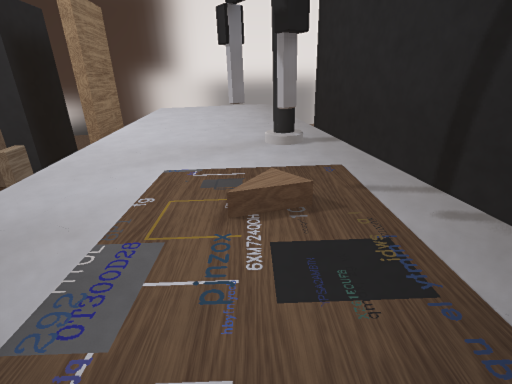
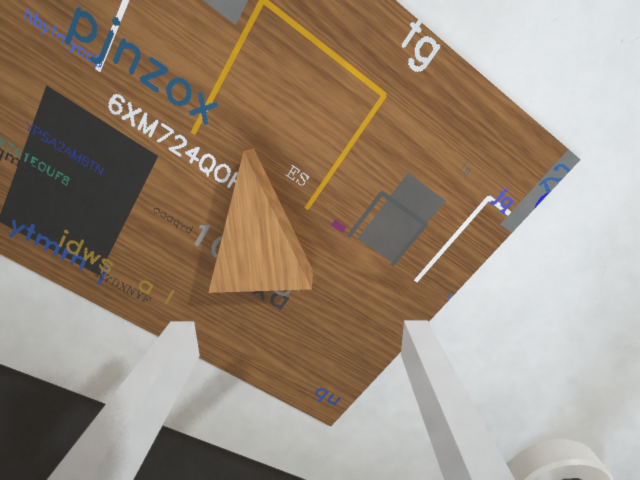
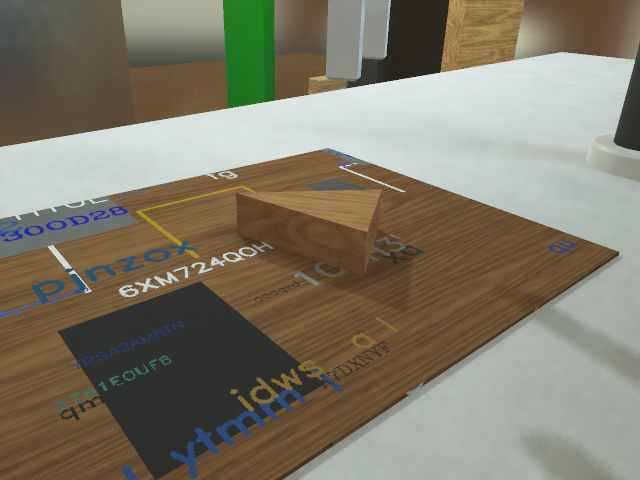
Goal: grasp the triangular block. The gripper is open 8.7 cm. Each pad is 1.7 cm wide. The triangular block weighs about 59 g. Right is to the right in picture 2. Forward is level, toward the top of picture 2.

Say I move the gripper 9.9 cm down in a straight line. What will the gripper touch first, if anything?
The triangular block
